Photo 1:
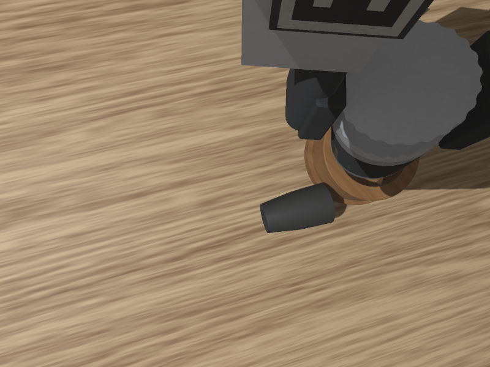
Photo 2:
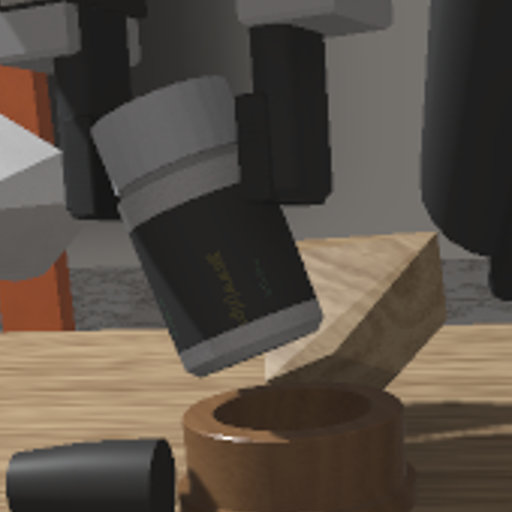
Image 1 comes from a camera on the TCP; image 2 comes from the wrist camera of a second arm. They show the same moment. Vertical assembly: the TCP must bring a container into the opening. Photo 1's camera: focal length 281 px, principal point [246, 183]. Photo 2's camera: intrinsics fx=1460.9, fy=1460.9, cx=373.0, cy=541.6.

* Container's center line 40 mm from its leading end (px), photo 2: [175, 146]
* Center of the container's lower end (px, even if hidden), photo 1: [370, 142]
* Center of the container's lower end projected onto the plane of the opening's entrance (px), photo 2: [262, 405]
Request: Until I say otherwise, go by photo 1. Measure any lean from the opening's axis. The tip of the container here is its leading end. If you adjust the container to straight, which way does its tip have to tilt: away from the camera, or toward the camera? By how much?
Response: Toward the camera, 20 degrees
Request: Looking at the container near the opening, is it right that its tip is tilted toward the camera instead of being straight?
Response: No
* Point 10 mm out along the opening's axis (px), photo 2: [289, 355]
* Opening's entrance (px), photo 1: [373, 149]
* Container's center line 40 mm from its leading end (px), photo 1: [395, 97]
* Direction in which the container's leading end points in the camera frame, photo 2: [0.37, 0.92, 0.13]
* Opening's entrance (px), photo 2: [292, 408]
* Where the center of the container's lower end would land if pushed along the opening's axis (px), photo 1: [357, 147]
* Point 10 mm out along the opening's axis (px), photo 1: [388, 144]
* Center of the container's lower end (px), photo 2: [259, 354]
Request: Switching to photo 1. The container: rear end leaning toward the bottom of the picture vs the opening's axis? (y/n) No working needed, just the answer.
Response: No
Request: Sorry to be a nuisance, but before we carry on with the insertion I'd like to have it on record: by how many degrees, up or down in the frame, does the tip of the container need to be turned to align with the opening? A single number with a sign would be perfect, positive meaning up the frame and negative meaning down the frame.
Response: +11°
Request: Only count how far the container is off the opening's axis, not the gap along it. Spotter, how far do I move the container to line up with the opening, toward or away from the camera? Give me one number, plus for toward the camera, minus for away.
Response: -6.0 mm
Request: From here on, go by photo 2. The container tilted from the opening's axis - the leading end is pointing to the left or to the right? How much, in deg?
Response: Right, 18°
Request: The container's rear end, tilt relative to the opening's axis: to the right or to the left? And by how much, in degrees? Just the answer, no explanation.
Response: Left, 18°
